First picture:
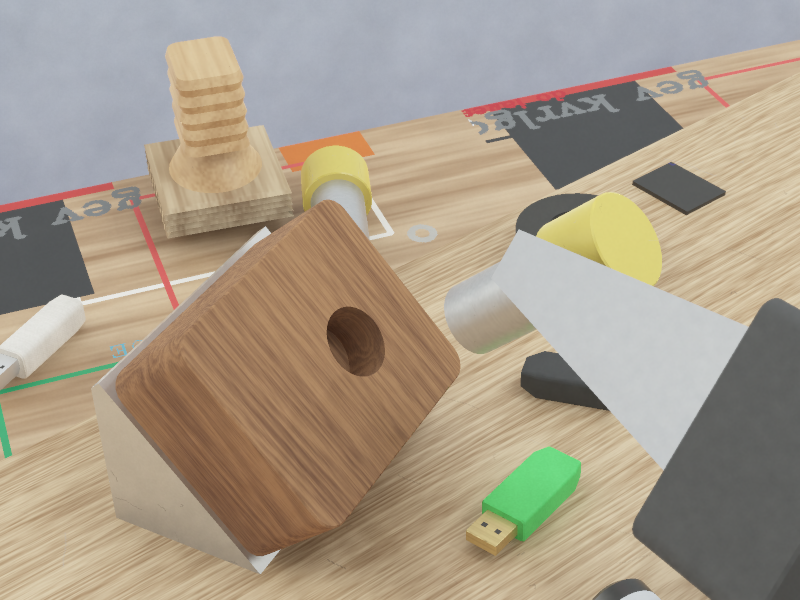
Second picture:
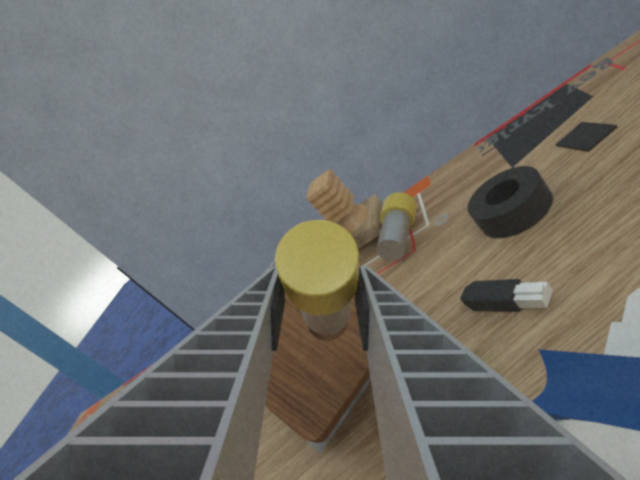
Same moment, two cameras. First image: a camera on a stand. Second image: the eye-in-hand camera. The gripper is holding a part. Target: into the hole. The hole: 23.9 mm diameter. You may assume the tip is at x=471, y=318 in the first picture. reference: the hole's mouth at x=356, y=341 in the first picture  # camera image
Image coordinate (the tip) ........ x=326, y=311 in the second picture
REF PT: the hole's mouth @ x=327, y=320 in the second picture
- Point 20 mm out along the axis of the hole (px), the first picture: x=395, y=320
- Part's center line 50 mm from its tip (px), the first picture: x=595, y=256
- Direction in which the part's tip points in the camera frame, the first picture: [-0.65, 0.35, 0.67]
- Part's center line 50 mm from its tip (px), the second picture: x=319, y=269
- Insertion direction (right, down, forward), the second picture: [0.09, 0.43, 0.90]
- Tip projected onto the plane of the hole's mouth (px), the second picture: x=333, y=337
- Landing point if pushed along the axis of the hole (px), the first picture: x=364, y=372

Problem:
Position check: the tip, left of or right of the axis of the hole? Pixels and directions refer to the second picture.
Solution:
Right

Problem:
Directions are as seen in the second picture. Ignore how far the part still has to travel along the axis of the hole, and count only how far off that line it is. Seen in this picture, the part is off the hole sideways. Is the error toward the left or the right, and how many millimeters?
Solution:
Toward the right, 3.3 mm

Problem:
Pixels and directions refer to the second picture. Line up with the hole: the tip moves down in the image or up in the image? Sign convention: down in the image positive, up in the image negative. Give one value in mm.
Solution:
-10.0

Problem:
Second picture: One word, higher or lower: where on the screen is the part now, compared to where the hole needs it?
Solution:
lower

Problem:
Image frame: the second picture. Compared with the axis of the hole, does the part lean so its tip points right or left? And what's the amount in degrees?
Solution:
Left, 1°

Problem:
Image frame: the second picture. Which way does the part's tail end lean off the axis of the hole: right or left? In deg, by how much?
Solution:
Right, 1°

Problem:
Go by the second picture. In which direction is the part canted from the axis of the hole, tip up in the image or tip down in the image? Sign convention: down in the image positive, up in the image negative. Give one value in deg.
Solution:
1

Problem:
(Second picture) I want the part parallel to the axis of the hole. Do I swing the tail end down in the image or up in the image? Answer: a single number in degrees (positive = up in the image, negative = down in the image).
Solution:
-1

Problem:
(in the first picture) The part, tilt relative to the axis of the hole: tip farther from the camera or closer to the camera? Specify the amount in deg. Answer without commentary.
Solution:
Closer, 1°
